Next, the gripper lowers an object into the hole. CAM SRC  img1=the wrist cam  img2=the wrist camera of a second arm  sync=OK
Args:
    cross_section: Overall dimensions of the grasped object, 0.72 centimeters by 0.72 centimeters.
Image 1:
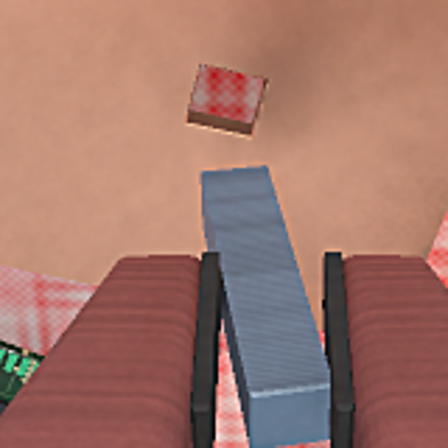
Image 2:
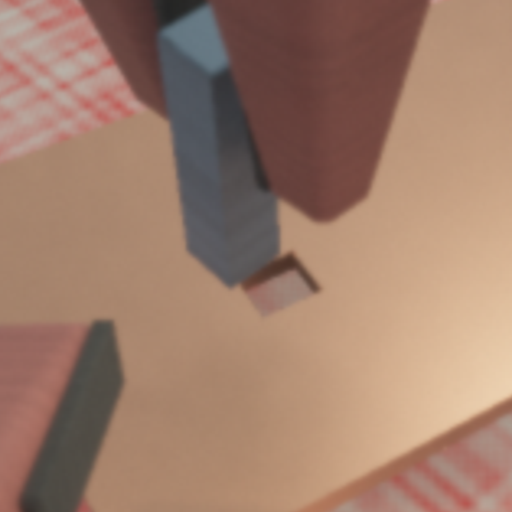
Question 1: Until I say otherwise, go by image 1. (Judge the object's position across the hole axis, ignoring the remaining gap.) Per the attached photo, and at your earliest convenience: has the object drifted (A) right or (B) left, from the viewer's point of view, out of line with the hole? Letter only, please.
A
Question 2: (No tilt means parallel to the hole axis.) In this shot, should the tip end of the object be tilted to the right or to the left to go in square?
It should be tilted to the right.
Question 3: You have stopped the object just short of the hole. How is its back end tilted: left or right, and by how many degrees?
Right, 10°
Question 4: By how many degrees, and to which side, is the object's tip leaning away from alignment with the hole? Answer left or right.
10 degrees, left
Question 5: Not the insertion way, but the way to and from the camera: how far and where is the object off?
5.7 mm too far from the camera
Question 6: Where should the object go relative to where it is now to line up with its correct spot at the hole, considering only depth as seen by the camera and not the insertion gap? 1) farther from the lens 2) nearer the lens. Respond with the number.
2
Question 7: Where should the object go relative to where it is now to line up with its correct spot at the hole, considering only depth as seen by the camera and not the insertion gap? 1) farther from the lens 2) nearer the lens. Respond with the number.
2
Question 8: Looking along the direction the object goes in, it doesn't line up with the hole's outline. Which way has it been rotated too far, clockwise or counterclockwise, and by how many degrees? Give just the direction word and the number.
counterclockwise 14
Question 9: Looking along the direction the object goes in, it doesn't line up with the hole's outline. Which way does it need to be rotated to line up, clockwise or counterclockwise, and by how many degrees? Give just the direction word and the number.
clockwise 14
